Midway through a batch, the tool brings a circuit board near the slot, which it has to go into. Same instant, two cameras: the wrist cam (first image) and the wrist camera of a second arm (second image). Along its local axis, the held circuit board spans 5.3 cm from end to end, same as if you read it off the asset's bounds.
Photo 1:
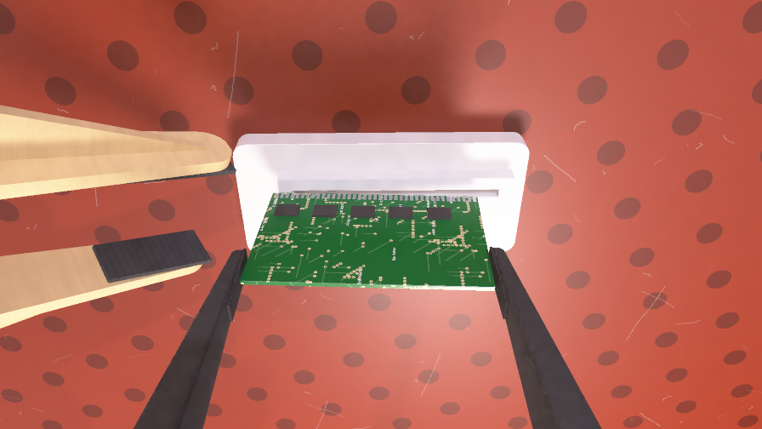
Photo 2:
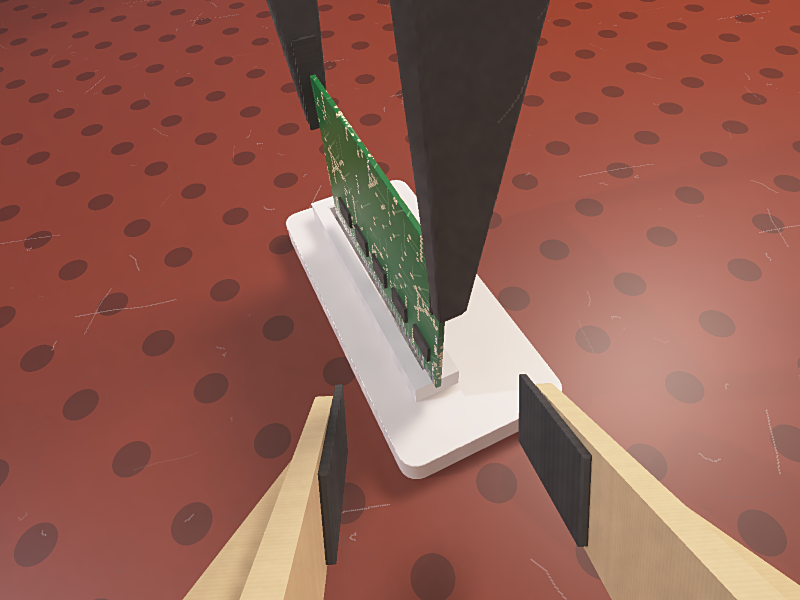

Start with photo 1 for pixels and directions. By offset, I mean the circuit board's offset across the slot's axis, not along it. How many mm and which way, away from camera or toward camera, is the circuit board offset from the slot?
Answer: 1.2 mm toward the camera.

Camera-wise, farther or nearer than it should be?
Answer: Nearer

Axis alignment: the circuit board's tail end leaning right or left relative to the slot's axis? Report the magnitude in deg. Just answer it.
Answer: Left, 3.0°

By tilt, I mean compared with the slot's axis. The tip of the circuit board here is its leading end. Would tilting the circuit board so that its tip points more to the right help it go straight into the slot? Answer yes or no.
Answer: no
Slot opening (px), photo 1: [396, 194]
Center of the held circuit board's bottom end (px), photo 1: [374, 196]
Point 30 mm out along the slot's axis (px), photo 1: [399, 239]
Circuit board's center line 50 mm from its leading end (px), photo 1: [367, 279]
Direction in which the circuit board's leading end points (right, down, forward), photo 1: [0.04, -0.56, 0.83]
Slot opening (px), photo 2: [374, 274]
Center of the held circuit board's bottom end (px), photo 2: [381, 288]
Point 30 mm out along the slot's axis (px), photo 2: [364, 206]
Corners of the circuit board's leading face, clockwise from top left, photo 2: [337, 215], [341, 214], [438, 381], [433, 383]
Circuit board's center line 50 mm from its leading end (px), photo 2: [368, 164]
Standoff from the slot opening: 2.2 mm
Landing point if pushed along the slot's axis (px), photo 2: [382, 292]
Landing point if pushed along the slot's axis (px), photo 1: [374, 193]
